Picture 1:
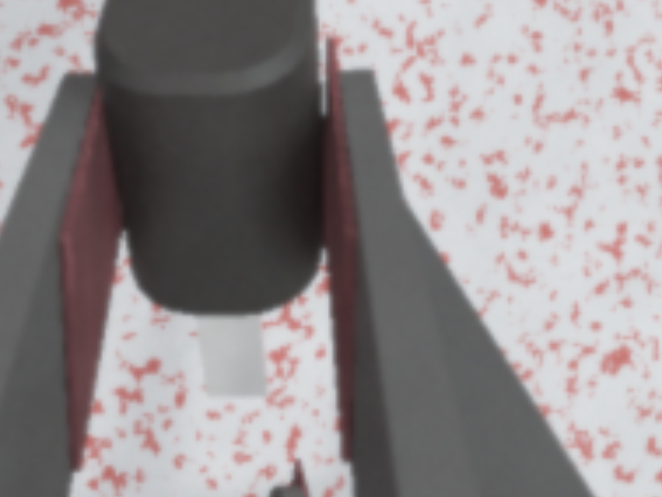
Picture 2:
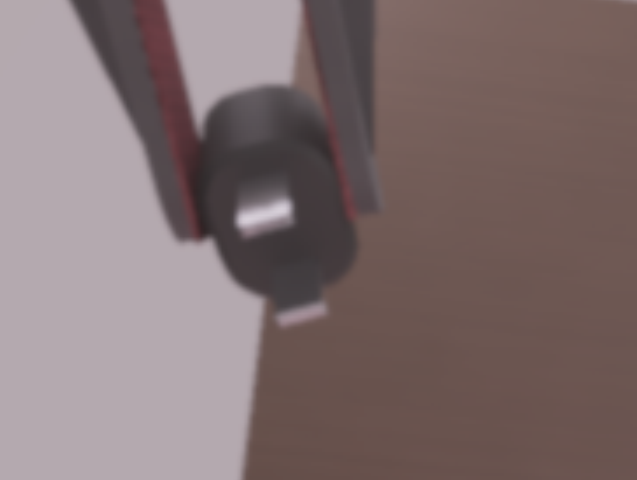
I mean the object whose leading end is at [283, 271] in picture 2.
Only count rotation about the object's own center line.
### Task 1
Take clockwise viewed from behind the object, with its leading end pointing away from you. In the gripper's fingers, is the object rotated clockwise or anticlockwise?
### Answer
clockwise
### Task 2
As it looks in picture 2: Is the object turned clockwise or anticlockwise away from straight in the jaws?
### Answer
anticlockwise
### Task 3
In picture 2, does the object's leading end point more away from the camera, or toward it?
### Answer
toward
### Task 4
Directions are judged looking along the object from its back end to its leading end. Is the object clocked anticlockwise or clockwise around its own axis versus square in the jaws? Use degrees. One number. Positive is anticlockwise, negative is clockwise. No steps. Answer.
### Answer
-5
